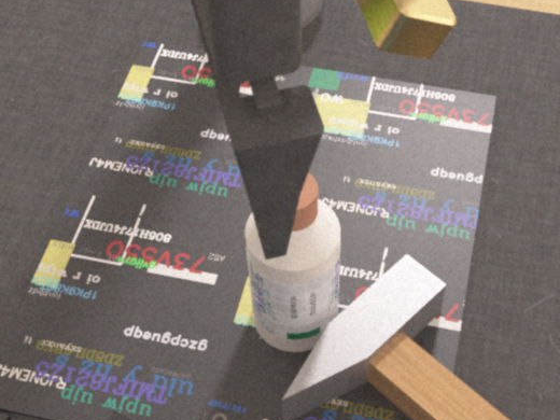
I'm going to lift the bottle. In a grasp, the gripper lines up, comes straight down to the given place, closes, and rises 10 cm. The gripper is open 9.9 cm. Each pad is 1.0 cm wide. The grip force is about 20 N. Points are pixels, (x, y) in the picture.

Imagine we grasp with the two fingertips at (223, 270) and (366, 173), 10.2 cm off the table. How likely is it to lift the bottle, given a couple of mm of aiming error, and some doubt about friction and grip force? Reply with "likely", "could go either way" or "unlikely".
likely
